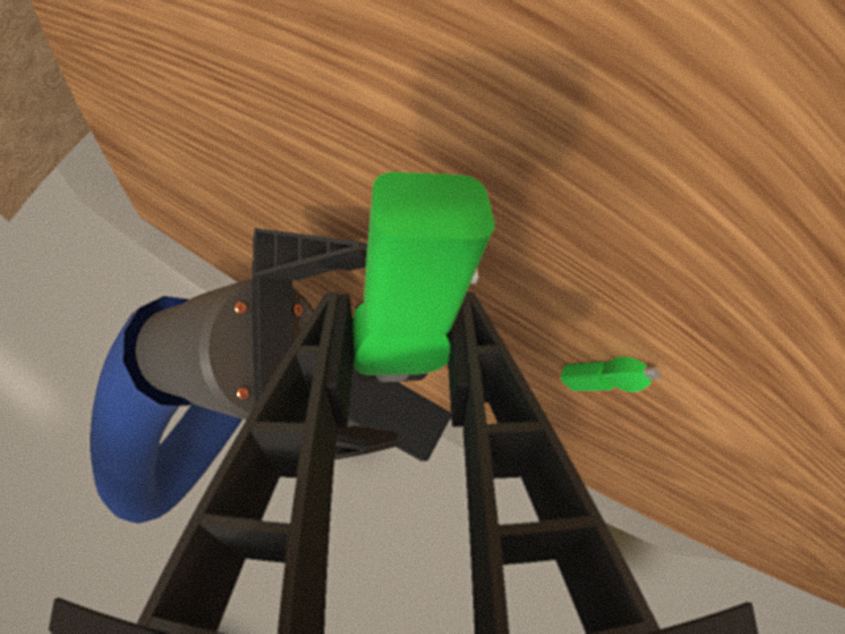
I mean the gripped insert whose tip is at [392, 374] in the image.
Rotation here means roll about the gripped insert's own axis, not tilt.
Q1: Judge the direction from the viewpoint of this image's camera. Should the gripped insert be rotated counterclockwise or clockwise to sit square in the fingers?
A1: Clockwise
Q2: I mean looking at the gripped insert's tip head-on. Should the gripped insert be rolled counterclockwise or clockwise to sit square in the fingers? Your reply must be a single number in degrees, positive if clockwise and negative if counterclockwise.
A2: -4.6
